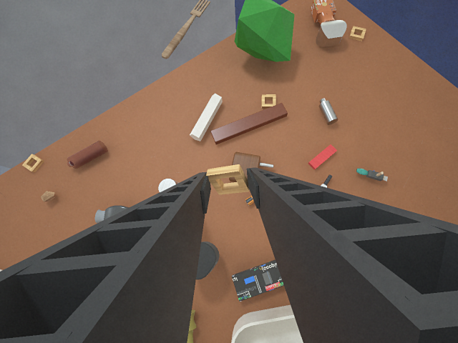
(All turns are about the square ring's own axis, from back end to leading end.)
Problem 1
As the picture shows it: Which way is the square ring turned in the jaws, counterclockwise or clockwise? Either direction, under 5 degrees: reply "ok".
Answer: counterclockwise
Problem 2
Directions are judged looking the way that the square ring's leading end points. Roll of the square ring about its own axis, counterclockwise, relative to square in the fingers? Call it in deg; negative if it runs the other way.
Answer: 18
